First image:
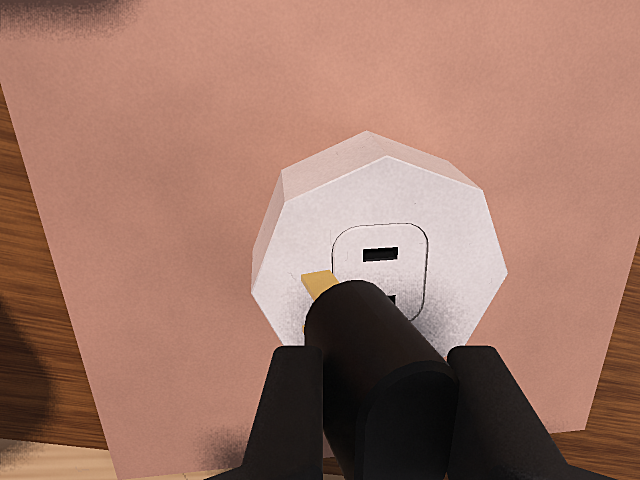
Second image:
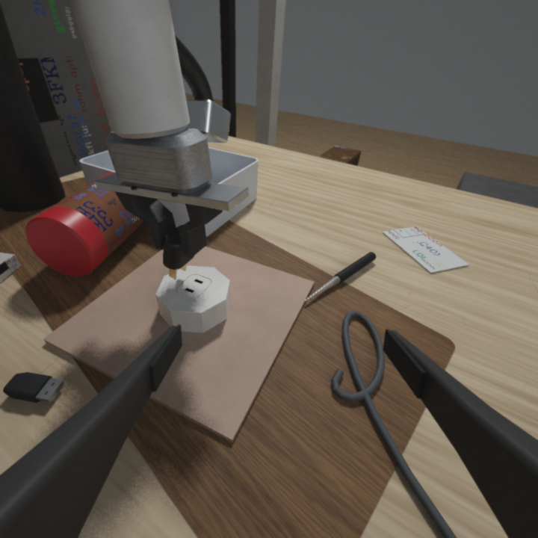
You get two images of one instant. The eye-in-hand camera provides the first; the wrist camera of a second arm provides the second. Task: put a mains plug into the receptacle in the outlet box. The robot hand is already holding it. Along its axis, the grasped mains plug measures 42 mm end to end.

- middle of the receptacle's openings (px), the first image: [379, 278]
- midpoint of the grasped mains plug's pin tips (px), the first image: [315, 300]
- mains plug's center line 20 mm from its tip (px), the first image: [350, 355]
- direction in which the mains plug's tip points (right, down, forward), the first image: [-0.34, -0.40, 0.85]
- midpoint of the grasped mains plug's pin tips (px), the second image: [177, 273]
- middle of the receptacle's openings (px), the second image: [194, 285]
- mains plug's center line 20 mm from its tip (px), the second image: [179, 256]
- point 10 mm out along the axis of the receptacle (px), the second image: [193, 276]
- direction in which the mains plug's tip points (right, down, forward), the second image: [-0.26, 0.69, 0.68]
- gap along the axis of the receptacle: 6.9 mm
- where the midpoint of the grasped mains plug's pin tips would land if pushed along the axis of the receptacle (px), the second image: [178, 279]
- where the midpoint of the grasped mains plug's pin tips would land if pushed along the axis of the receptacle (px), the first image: [312, 283]
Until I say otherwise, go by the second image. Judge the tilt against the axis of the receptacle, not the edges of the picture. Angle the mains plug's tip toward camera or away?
toward
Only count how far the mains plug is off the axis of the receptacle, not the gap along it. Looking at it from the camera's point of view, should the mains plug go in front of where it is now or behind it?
front
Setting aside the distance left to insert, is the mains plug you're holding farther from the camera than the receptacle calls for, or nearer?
Farther
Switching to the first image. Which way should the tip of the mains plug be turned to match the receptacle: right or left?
Right
